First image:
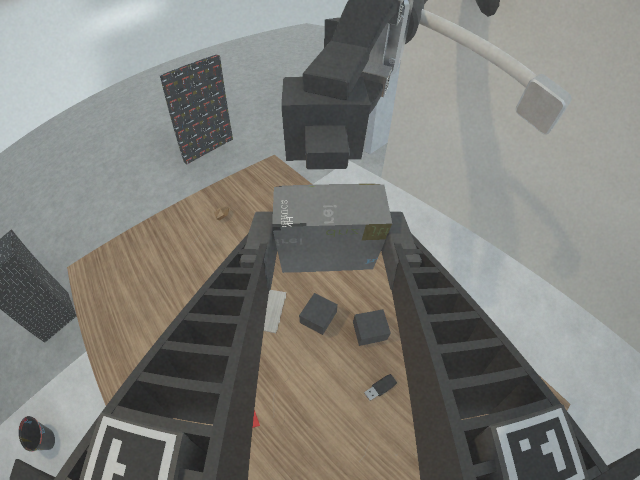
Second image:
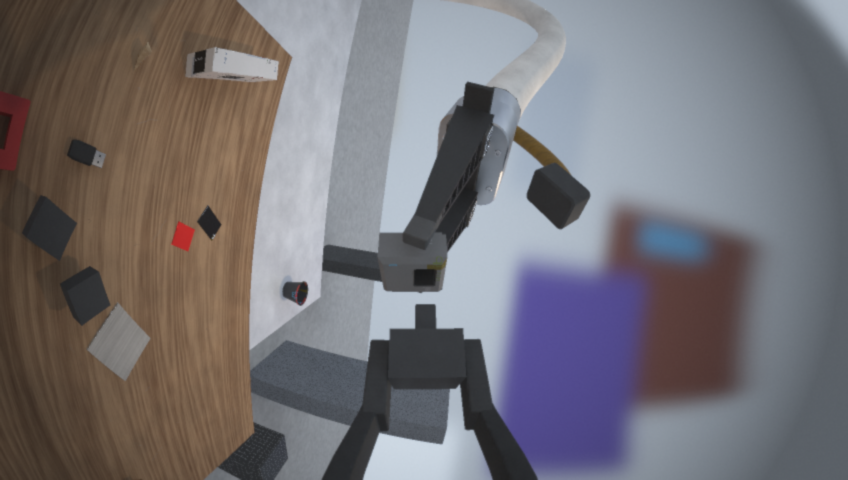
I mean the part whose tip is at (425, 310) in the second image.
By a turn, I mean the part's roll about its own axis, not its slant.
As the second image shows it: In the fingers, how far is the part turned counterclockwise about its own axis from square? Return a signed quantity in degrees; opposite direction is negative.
0

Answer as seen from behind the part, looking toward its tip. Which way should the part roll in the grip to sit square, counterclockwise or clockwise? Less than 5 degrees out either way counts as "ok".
ok
